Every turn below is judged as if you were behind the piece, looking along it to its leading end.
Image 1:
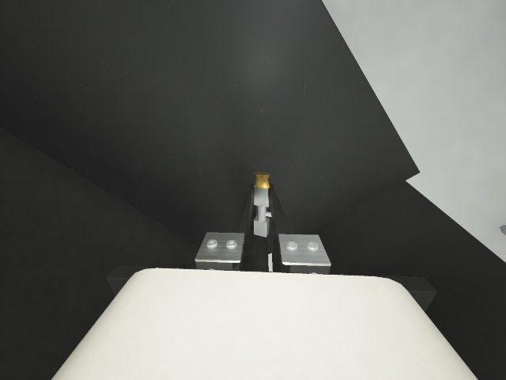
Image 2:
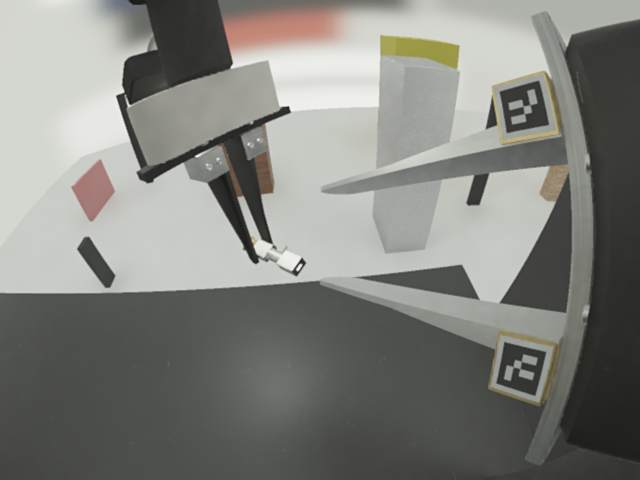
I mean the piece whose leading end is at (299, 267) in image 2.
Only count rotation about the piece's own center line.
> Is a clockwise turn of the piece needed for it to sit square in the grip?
No
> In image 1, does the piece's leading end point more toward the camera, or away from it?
Away
